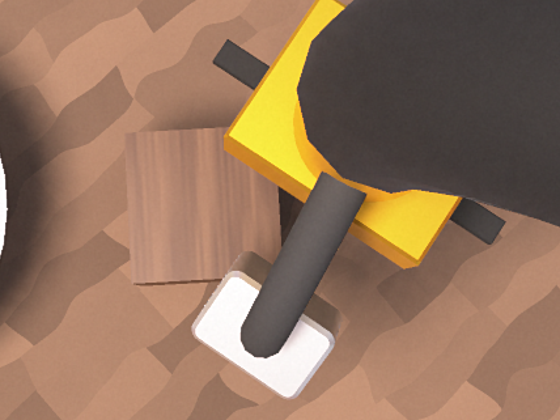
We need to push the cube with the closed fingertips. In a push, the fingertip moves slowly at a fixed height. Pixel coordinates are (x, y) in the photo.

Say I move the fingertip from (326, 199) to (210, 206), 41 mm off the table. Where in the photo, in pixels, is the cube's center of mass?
(204, 209)

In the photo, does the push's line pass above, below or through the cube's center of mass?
Through it

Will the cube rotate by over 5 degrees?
No.
